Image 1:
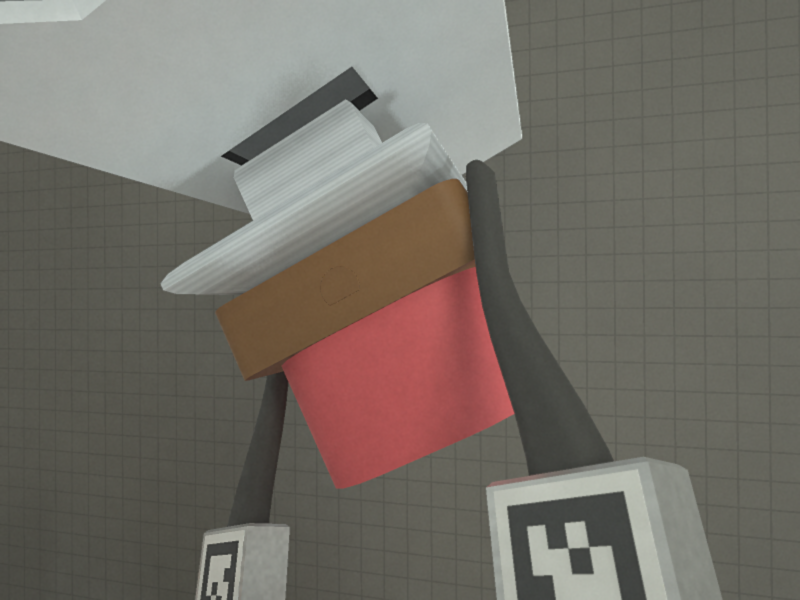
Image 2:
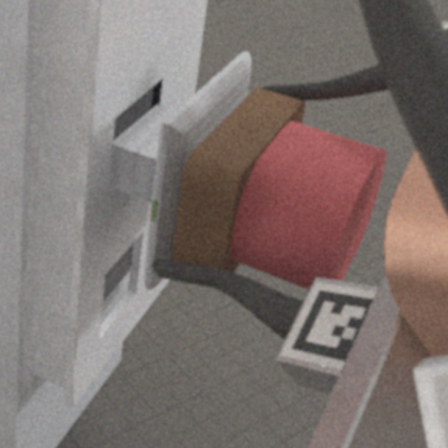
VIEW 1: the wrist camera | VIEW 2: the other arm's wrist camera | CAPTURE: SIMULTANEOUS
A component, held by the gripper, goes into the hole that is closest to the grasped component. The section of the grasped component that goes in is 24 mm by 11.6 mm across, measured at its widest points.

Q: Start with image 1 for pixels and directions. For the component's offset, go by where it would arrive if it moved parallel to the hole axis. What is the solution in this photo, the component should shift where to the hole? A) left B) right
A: B
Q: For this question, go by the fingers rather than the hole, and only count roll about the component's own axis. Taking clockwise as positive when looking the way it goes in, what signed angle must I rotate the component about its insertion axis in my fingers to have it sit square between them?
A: -27°
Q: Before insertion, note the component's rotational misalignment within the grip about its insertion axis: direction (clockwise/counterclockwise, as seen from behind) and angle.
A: Clockwise, 27°
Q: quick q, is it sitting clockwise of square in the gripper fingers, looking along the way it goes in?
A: yes
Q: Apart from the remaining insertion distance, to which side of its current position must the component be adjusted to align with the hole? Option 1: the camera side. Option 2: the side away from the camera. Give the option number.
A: 1
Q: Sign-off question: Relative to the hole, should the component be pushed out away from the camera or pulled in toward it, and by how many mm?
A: In toward the camera, 5.3 mm
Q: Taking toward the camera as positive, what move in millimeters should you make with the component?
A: 5.3 mm
